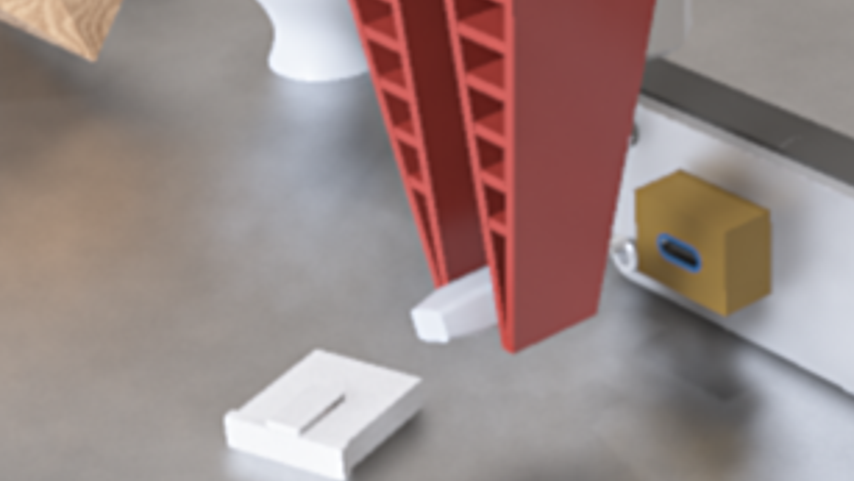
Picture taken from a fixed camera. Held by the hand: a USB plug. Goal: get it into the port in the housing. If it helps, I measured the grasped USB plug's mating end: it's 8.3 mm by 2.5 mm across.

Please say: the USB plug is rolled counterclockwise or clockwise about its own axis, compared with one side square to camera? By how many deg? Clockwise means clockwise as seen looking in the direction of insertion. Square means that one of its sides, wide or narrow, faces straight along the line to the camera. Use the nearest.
16 degrees clockwise

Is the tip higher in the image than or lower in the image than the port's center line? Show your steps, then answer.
Tip at (612, 240), port at (679, 252)
Gap along the axis ≈ 10.1 mm
Pushed straight in, it lands at (659, 219)
Its miss has a component of 38.8 px up in the image
Scale that way ≈ 6.24 px/mm
Offset = 38.8 / 6.24 = 6.2 mm
Answer: Higher

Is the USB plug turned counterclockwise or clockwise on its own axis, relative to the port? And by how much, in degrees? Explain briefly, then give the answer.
Across its tip, its midline runs from (610, 233) to (614, 248)
Matched to the port, that would run from (611, 234) to (612, 247)
So it's rolled about 20° counterclockwise
Answer: 20 degrees counterclockwise

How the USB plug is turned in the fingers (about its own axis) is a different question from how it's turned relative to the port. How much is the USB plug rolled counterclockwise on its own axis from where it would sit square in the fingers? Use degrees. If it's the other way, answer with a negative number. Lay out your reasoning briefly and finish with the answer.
Across its tip, its midline runs from (610, 233) to (614, 248)
Square in the fingers, that would run from (611, 234) to (612, 247)
So it's rolled about 20° counterclockwise
Answer: +20
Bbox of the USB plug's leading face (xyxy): [595, 233, 628, 248]
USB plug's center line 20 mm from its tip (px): (515, 285)
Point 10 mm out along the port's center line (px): (633, 274)
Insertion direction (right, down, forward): [0.74, -0.37, 0.57]
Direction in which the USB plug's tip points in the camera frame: [0.73, -0.37, 0.57]
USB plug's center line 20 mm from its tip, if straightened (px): (515, 285)
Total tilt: 0 degrees
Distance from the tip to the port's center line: 6.3 mm
